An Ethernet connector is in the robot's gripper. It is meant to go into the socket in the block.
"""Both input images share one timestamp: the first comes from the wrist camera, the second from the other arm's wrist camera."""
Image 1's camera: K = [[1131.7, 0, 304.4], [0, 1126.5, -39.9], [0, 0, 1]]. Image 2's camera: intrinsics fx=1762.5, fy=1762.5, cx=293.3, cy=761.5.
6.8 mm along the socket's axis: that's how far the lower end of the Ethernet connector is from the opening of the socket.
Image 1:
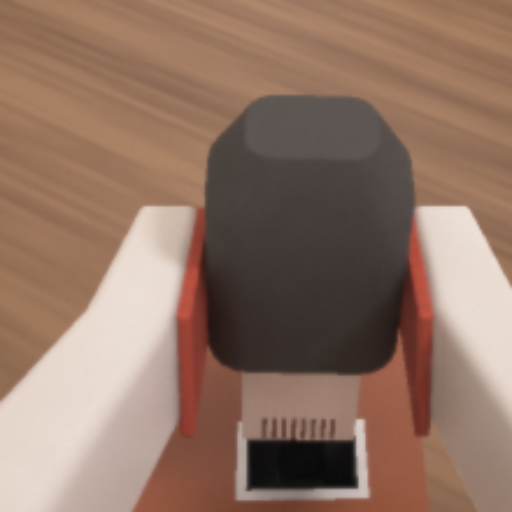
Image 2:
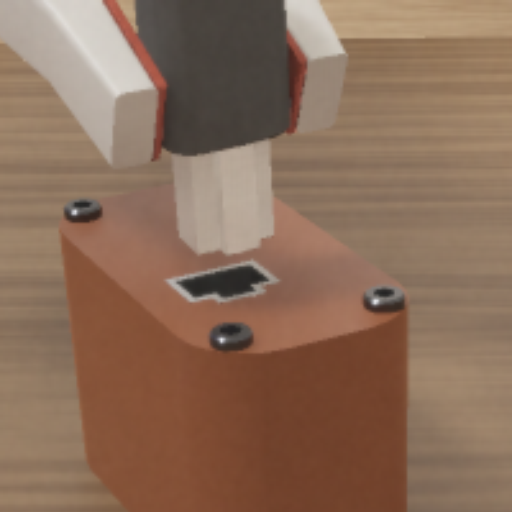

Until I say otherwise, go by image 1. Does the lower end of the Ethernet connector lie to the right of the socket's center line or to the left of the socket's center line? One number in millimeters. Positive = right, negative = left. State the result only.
0

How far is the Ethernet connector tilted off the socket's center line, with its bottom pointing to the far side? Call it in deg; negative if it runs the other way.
-3

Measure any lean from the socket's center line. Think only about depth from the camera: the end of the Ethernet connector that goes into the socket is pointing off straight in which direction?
Toward the camera

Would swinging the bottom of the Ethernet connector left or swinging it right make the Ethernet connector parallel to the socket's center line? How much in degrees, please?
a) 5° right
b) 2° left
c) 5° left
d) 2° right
d

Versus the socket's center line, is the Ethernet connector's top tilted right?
yes

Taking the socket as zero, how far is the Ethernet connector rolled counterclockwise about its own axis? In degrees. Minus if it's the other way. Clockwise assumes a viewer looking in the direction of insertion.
-1

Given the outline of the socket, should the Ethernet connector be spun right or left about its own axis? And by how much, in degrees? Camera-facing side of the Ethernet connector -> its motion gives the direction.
1° right

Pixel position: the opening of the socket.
[301, 458]

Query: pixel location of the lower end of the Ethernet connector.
[297, 412]

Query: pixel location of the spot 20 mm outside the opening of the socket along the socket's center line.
[301, 350]

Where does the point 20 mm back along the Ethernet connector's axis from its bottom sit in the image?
[304, 288]

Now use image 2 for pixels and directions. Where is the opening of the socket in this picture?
[222, 281]

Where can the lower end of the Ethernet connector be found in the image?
[226, 237]

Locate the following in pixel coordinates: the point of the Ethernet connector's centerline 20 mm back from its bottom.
[216, 94]

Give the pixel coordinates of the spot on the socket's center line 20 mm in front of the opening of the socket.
[214, 140]

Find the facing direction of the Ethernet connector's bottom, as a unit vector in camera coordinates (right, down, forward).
[0.04, 0.75, 0.66]

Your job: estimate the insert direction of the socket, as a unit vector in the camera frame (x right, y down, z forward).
[0.03, 0.79, 0.62]

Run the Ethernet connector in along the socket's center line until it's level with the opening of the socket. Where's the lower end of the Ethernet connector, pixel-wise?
[229, 284]

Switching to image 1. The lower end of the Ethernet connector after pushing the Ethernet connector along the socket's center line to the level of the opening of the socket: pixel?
[298, 446]

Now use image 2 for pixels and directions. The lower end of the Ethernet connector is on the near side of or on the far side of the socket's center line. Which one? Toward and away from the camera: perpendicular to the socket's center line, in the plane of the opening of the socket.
near side

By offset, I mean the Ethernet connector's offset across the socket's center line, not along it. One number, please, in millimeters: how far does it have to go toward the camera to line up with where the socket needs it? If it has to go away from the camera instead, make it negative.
-1 mm
